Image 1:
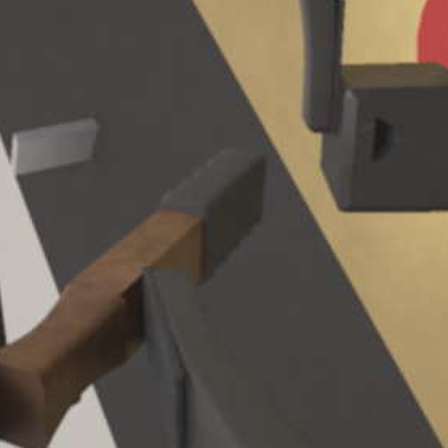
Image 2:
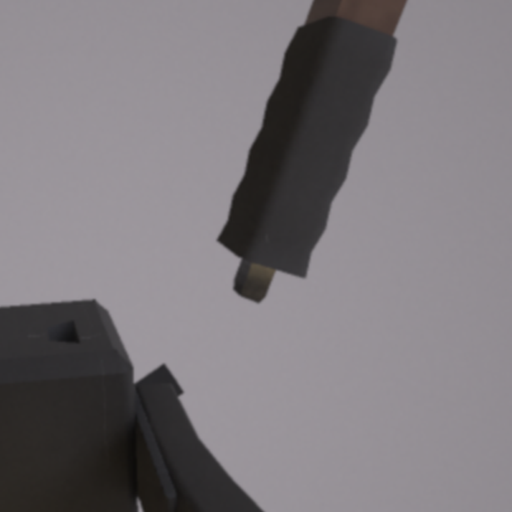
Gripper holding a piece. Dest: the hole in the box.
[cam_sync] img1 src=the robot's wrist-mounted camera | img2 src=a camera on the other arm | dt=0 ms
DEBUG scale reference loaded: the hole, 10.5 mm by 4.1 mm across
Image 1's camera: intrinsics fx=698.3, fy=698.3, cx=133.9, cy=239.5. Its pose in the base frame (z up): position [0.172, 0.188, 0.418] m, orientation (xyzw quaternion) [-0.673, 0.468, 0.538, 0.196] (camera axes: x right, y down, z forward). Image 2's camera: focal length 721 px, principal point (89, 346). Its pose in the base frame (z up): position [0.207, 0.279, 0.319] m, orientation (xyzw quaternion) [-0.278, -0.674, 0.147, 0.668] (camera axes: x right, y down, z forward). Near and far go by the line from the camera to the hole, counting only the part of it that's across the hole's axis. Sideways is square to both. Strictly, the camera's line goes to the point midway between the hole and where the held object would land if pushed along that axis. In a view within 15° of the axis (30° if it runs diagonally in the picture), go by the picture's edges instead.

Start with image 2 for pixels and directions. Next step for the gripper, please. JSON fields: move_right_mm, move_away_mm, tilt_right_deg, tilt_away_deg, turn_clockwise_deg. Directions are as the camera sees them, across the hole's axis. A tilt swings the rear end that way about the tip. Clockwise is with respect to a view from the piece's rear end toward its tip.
{"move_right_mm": -26.7, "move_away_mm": -13.8, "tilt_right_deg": -20, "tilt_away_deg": -4, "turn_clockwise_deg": -3}
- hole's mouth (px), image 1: (383, 140)
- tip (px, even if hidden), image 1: (249, 179)
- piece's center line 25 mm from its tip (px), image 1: (208, 217)
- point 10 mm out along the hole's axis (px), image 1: (393, 153)
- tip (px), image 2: (244, 295)
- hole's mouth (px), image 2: (62, 332)
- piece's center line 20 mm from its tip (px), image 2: (293, 167)
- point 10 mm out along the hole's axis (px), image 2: (57, 262)
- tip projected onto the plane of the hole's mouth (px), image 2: (244, 299)
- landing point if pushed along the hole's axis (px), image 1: (249, 178)

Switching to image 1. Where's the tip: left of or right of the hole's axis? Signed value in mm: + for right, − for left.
-30
